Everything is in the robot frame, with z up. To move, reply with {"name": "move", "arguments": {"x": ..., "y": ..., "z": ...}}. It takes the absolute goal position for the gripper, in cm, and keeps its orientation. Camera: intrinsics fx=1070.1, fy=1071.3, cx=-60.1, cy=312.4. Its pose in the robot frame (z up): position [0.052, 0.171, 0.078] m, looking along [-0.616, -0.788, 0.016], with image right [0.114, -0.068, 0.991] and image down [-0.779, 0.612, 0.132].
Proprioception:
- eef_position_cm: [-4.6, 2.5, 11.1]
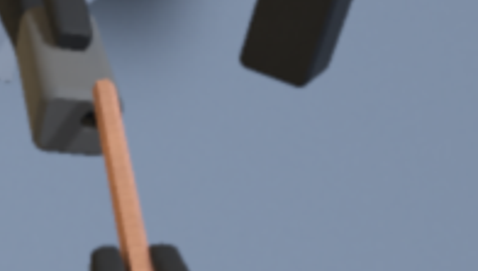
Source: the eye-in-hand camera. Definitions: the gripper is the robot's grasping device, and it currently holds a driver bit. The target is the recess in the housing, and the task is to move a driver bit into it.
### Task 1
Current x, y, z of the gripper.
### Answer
[-4.6, 2.5, 11.1]
